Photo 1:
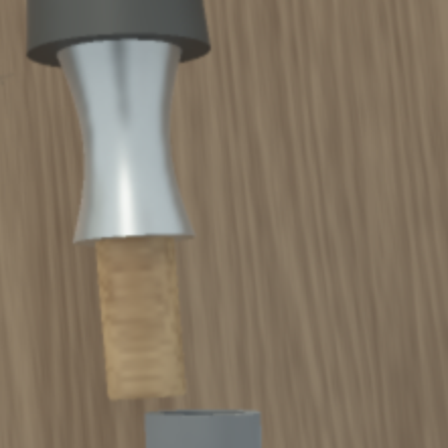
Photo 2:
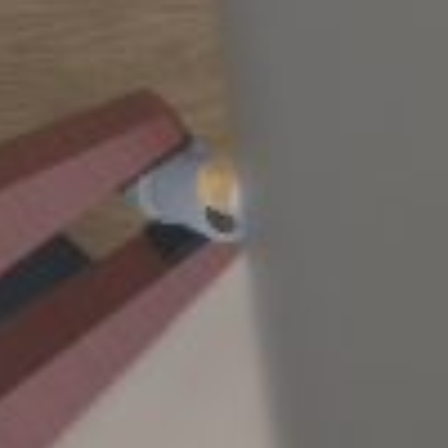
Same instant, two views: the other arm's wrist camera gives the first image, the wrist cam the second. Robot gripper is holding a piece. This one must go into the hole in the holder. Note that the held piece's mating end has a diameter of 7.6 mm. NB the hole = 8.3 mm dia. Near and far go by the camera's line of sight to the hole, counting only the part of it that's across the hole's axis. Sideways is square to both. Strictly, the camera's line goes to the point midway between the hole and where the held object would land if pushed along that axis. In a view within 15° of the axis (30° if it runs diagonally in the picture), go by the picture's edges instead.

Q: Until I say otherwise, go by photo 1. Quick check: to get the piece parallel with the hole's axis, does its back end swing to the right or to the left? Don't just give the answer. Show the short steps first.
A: Tip at (147, 397)
30 mm back along its center line: (122, 84)
If it were straight, that would be at (141, 83)
The difference has a component of 19.1 px to the left
At about 10.56 px/mm, that's 19.1 / 10.56 = 1.8 mm
Its back end leans asin(1.8 / 30) = 3° that way, so its tip points to the right
Answer: right
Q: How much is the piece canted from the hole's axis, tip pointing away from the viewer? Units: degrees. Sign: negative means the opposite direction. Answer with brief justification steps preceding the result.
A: If it were straight, the piece would be seen about 87° from end-on
It's seen about 89° from end-on
Its back end leans 89 - 87 = 2° away from the viewer, so its tip points toward the viewer
Answer: -2
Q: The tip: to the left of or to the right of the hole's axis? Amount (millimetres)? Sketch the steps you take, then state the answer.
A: Tip at (147, 397), hole at (203, 412)
Gap along the axis ≈ 1.5 mm
Pushed straight in, it lands at (147, 412)
Its miss has a component of 55.4 px to the left
Scale that way ≈ 10.27 px/mm
Offset = 55.4 / 10.27 = 5.4 mm
Answer: 5.4 mm left
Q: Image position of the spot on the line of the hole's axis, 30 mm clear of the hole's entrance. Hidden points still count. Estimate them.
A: (198, 99)
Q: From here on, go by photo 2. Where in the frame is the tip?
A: (216, 182)
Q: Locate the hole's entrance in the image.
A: (229, 206)
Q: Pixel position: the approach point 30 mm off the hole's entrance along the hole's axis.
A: (339, 259)
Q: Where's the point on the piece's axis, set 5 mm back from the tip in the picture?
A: (233, 187)
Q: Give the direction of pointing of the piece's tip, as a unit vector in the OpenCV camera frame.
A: [-0.52, -0.13, 0.84]
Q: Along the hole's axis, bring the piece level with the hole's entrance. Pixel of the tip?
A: (212, 180)
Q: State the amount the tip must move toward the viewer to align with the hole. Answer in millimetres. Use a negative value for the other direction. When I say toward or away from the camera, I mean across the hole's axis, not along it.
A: -4.8
